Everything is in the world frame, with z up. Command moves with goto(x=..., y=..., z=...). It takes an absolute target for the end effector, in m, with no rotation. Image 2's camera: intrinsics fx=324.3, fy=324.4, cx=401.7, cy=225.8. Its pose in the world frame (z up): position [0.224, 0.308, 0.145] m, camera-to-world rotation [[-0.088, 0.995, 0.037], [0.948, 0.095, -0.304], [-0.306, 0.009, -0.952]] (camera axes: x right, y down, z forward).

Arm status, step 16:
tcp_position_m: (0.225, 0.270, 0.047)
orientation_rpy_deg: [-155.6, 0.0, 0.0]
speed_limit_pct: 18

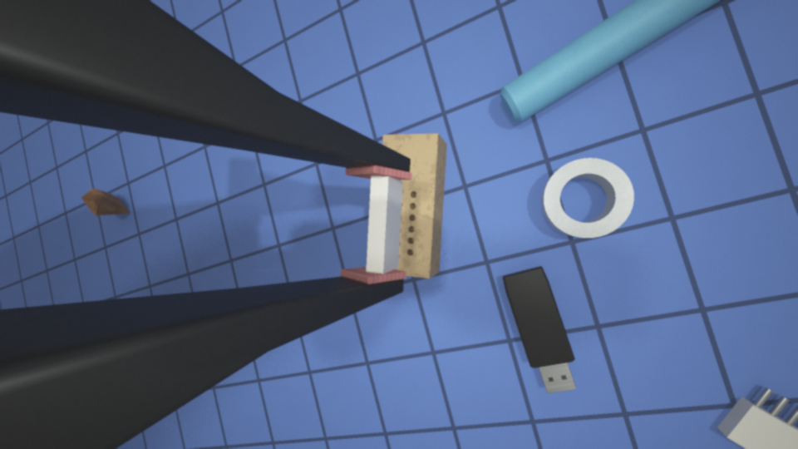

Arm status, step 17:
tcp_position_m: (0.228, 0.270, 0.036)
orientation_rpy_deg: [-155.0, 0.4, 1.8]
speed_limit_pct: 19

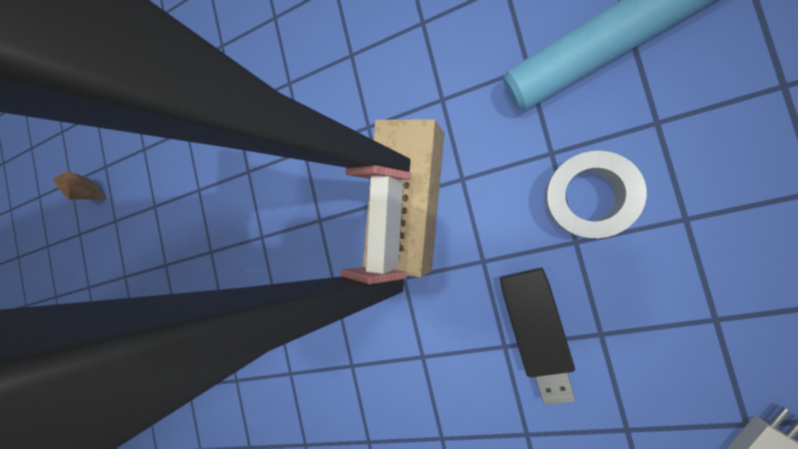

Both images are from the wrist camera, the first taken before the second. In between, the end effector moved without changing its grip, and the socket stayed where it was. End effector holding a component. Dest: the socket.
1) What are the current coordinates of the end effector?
(0.228, 0.270, 0.036)

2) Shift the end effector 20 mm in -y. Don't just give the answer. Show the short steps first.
Now at (0.228, 0.270, 0.036)
Move by (0.000, -0.020, 0.000)
x: 0.228 + 0.000 = 0.228
y: 0.270 - 0.020 = 0.250
z: 0.036 + 0.000 = 0.036
So: goto(x=0.228, y=0.250, z=0.036)
